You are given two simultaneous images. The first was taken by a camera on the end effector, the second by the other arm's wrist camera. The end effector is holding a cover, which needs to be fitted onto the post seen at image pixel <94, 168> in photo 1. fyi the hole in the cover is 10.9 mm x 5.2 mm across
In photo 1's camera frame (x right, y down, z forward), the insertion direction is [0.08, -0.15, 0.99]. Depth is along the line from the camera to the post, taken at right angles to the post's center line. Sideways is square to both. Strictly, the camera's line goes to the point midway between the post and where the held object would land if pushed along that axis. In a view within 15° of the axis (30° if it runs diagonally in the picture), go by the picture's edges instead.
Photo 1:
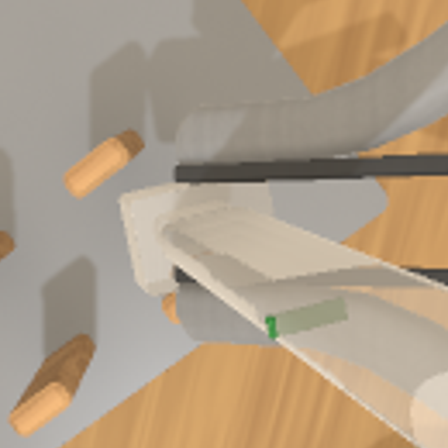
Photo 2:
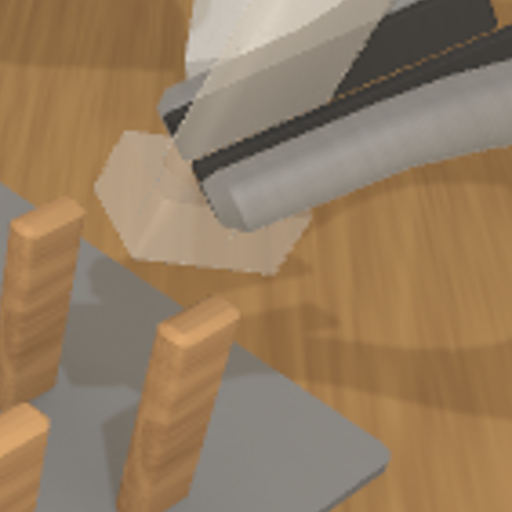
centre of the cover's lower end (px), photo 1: (191, 225)
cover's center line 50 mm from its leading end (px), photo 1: (328, 299)
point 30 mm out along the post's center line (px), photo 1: (62, 190)
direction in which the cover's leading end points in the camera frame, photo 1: [-0.19, -0.15, 0.97]
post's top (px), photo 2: (48, 211)
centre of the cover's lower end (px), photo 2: (181, 231)
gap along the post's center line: 3 mm
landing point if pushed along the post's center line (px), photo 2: (176, 252)
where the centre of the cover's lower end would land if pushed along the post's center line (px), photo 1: (192, 222)
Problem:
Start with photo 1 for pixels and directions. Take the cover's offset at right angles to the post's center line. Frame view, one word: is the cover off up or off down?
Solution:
down
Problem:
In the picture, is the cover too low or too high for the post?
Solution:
It's too low in the picture.
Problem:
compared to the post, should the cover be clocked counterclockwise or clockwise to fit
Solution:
counterclockwise
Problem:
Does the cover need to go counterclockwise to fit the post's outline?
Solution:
Yes
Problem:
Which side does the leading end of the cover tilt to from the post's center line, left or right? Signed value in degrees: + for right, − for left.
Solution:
-16
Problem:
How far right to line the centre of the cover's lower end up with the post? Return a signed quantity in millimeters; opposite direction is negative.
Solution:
-14
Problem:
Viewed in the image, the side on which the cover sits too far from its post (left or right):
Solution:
Right
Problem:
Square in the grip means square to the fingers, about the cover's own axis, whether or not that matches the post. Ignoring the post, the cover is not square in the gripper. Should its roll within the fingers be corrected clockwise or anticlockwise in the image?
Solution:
Clockwise
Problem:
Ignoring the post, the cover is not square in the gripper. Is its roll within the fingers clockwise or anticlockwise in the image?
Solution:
Anticlockwise
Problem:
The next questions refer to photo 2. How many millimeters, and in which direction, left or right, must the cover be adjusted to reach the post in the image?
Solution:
15 mm, left
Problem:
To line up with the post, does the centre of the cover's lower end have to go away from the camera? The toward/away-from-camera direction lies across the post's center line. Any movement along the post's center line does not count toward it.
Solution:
yes
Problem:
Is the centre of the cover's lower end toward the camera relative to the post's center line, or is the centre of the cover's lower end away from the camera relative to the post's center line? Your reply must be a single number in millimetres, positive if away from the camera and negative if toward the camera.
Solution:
-4
